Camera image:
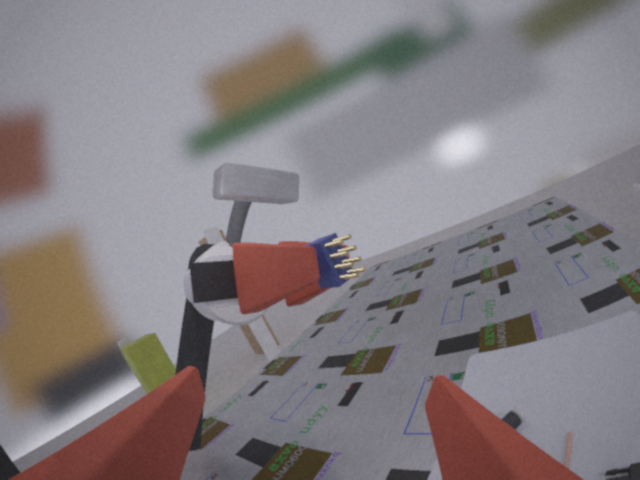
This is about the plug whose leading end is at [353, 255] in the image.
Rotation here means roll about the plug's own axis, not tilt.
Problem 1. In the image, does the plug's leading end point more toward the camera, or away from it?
Toward

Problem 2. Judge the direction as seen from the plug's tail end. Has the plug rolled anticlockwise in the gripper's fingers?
No

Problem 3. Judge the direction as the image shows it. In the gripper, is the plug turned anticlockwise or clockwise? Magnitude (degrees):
22 deg anticlockwise
